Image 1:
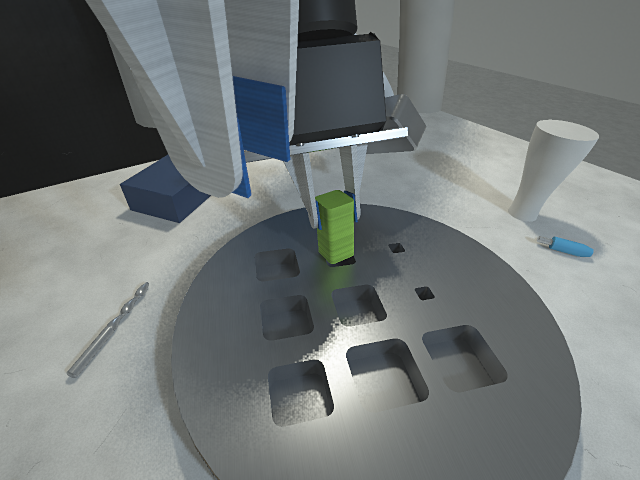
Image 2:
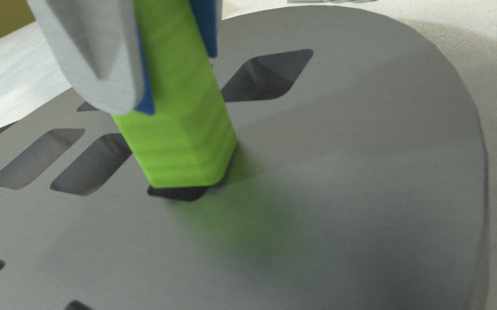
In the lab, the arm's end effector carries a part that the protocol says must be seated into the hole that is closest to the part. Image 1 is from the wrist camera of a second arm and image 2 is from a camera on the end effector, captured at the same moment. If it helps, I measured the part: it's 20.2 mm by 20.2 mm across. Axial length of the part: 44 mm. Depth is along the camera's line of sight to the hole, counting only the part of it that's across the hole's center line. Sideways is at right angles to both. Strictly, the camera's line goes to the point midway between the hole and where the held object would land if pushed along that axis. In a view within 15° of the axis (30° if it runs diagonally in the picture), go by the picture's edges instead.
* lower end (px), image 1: (336, 252)
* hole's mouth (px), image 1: (338, 255)
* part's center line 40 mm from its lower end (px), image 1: (333, 203)
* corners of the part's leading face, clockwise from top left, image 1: (317, 250), (340, 241), (355, 254), (331, 265)
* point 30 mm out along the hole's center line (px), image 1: (342, 222)
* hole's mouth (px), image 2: (190, 169)
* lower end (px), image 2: (195, 160)
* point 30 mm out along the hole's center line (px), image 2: (126, 73)
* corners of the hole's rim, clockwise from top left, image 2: (185, 142), (239, 144), (198, 203), (142, 194)
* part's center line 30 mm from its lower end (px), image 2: (147, 55)
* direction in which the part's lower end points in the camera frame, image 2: [0.28, 0.78, 0.57]
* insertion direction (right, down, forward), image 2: [0.39, 0.73, 0.56]
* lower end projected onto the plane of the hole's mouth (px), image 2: (198, 165)
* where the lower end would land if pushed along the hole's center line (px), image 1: (335, 254)
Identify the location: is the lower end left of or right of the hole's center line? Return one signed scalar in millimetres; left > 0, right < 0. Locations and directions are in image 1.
2.2
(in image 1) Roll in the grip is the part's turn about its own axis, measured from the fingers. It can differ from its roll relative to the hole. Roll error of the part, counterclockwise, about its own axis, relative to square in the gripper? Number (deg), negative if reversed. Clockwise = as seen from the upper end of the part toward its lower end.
14.1
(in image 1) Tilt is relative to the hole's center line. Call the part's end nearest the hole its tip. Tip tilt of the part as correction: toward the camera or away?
As correction, the tip should be tilted 3.8° away from the camera.
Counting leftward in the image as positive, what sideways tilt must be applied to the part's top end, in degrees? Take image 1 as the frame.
-6.1°
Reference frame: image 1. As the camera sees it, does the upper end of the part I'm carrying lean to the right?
No
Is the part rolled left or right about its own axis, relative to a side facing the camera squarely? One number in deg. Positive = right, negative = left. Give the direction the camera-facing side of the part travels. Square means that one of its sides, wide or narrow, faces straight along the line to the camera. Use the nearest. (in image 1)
30.4
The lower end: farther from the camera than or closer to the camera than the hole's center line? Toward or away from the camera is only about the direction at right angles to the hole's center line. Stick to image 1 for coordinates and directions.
farther
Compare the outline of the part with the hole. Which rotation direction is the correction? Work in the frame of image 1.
Clockwise
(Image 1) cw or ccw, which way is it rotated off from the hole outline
ccw
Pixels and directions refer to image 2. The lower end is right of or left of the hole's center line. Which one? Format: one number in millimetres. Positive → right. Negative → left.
2.4
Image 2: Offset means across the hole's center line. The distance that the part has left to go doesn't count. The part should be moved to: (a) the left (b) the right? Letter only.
a
